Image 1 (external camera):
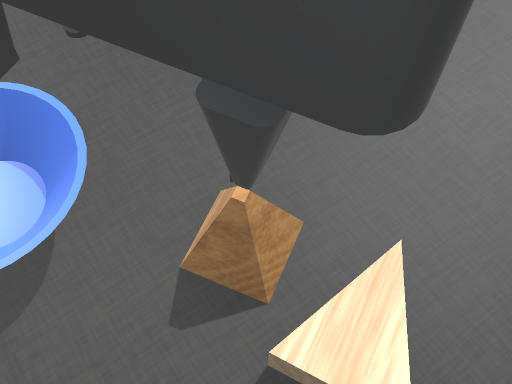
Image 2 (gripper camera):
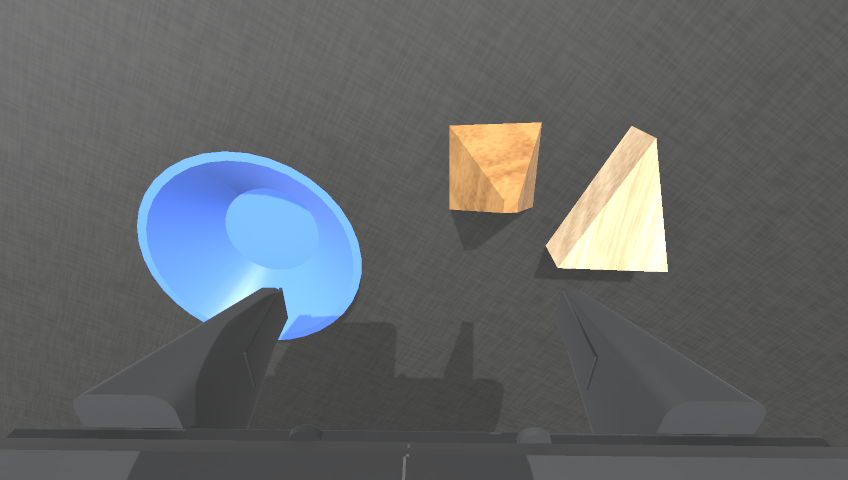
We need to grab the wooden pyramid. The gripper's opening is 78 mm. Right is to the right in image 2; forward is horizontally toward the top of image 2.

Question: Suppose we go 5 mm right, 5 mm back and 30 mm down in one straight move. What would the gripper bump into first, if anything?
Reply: Nothing
